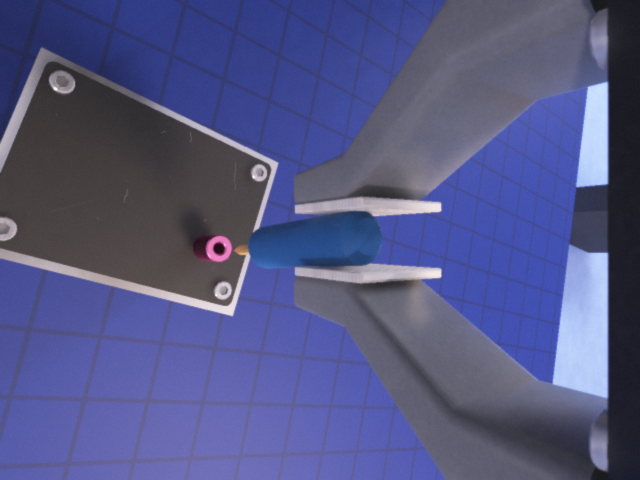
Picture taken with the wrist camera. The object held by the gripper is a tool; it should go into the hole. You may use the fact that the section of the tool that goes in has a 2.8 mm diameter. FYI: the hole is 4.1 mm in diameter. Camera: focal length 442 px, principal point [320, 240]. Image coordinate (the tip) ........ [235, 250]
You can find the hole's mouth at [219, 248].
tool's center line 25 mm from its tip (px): [275, 246]
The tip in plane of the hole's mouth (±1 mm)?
no
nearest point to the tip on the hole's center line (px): [233, 249]
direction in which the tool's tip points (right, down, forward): [-0.59, 0.07, 0.80]
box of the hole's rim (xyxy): [213, 242, 225, 254]
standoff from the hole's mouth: 11.8 mm
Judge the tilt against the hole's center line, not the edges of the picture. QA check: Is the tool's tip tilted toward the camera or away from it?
The tip is tilted 2° toward the camera.
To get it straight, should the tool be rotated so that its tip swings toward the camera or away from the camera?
Away from the camera
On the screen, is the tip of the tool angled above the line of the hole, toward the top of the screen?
No
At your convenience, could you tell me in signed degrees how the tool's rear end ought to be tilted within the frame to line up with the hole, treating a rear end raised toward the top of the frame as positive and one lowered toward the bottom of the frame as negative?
-4°
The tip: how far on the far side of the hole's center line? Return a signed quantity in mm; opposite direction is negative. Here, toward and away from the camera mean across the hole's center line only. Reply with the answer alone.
0.4
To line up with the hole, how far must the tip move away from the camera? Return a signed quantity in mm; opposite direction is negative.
-0.4
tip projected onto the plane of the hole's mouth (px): [220, 250]
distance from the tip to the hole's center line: 0.6 mm
